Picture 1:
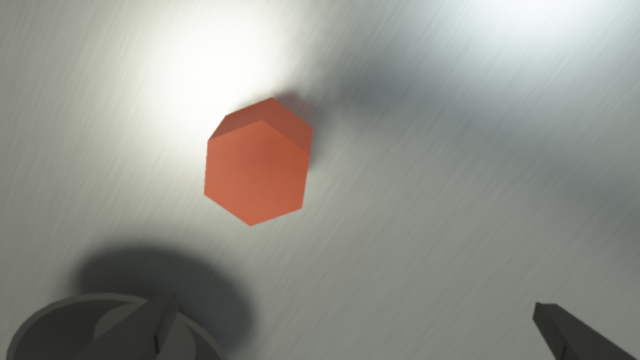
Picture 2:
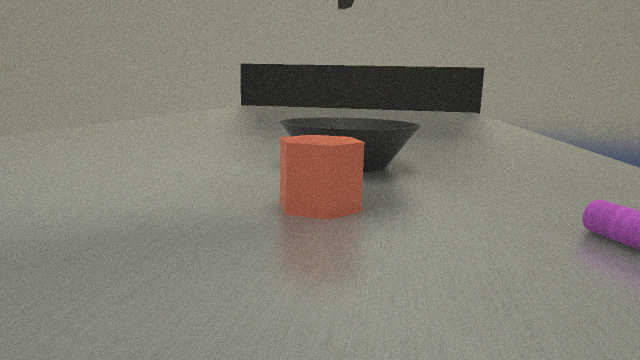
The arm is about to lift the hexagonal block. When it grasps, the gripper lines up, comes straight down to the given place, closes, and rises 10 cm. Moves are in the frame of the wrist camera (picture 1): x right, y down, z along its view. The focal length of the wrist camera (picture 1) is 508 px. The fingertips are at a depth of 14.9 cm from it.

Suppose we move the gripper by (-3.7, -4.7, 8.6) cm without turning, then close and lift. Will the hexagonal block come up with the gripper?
Yes
